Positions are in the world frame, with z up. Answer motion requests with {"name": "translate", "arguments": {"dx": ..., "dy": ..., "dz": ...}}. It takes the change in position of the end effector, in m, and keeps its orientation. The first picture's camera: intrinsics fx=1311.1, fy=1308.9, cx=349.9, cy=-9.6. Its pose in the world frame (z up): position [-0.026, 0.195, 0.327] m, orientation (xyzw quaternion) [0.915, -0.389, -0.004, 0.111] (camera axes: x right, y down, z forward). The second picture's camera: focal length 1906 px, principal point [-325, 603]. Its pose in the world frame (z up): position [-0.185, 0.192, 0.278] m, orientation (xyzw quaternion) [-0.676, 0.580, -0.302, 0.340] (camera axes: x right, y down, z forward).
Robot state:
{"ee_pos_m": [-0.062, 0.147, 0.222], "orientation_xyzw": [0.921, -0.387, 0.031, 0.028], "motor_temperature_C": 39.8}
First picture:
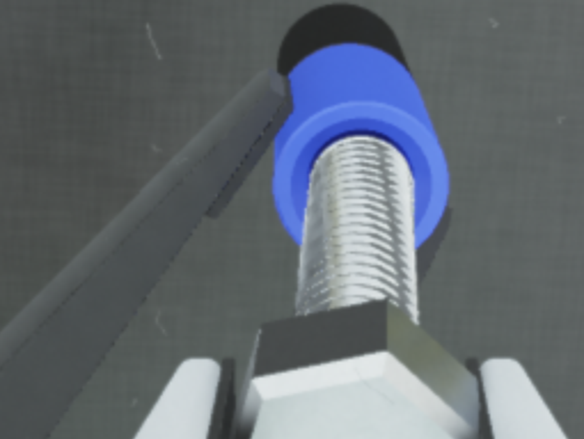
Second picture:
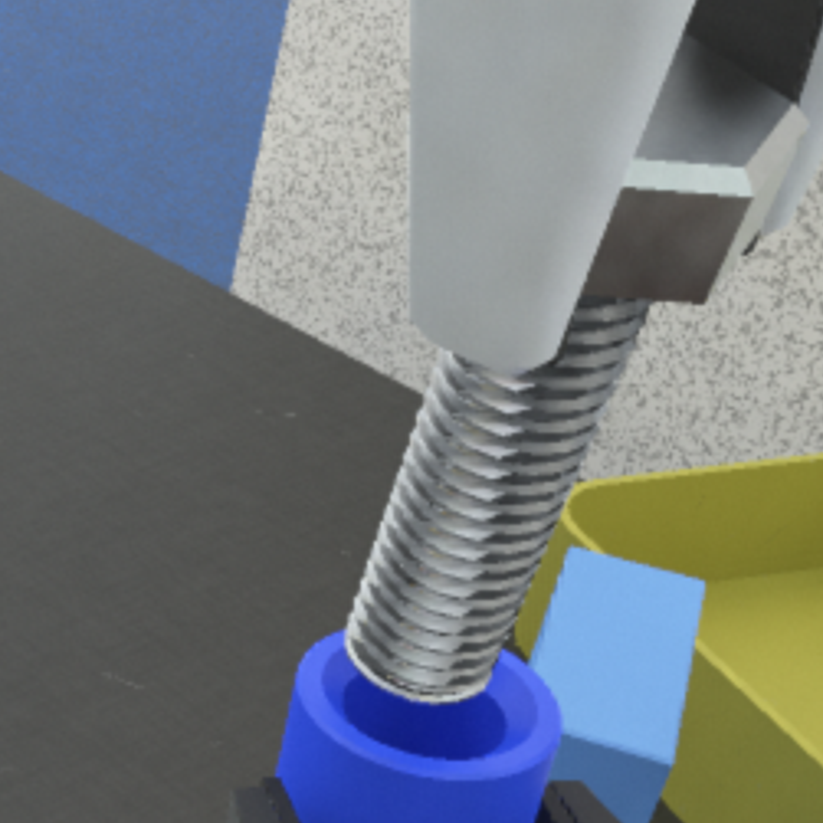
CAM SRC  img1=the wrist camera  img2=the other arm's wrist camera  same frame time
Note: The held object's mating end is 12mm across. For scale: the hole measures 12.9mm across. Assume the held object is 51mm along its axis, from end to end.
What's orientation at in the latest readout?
[0.921, -0.387, 0.031, 0.028]
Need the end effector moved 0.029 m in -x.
{"name": "translate", "arguments": {"dx": -0.029, "dy": 0.000, "dz": 0.000}}
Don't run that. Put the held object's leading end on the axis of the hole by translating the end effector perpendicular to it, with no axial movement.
{"name": "translate", "arguments": {"dx": -0.001, "dy": -0.001, "dz": 0.000}}
